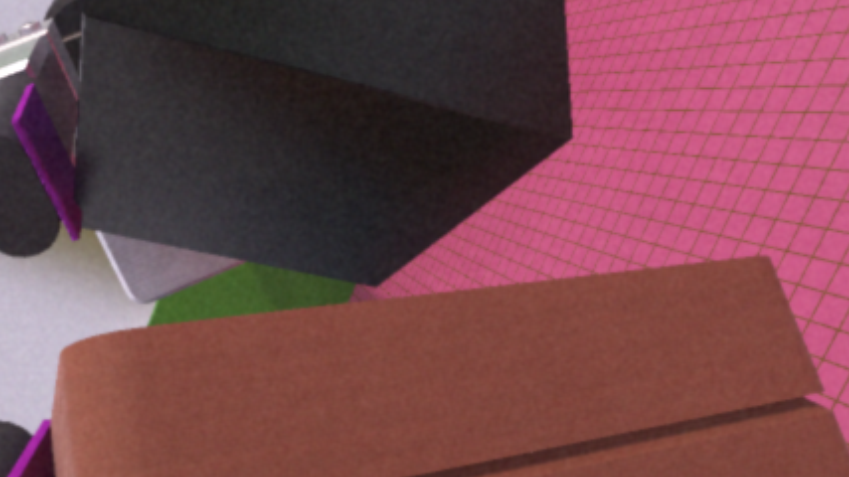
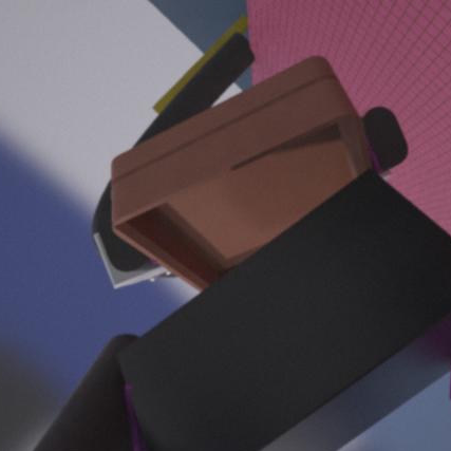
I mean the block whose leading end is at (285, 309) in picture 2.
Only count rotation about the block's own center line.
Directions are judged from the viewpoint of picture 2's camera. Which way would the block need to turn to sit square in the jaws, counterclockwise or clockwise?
clockwise
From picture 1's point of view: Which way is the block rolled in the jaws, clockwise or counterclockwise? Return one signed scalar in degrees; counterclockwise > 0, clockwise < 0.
-22.9
